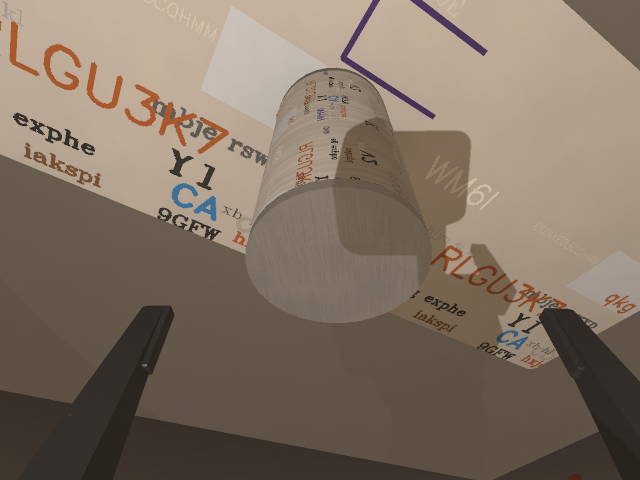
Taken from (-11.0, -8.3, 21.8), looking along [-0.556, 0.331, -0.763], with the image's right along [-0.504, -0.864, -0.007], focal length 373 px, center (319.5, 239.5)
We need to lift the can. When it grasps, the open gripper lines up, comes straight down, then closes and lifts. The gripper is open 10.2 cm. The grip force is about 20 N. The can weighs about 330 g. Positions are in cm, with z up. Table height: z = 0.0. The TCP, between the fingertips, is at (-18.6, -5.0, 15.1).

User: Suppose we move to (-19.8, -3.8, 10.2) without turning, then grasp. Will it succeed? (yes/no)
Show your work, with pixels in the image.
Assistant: Open fingertips: (211, 240) and (462, 242)
Their height above the table: 10.2 cm
Way in: clear.
The fingers overlap it by 2.0 cm from their tips.
Width at the pads: 6.5 cm
Once gripped, the pads press on it about 5° from head-on.
Weight: about 330 g
Center of mass: (334, 177), 0.5 cm horizontally from the middle of where it's gripped
The pads can hold that.
Answer: yes
